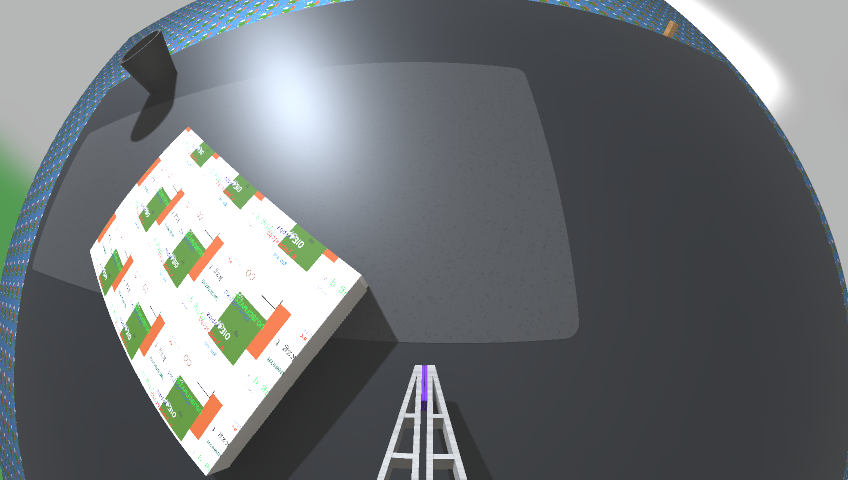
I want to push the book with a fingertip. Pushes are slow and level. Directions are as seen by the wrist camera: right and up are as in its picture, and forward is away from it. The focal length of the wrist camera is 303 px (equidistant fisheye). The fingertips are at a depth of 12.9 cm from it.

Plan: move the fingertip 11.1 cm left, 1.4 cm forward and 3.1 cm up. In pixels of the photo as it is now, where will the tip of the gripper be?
(225, 290)

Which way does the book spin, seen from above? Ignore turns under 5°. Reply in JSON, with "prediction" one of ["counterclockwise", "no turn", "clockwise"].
{"prediction": "no turn"}

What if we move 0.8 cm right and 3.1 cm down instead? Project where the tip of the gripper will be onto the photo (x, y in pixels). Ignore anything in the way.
(441, 424)

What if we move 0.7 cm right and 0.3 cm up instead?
(441, 365)
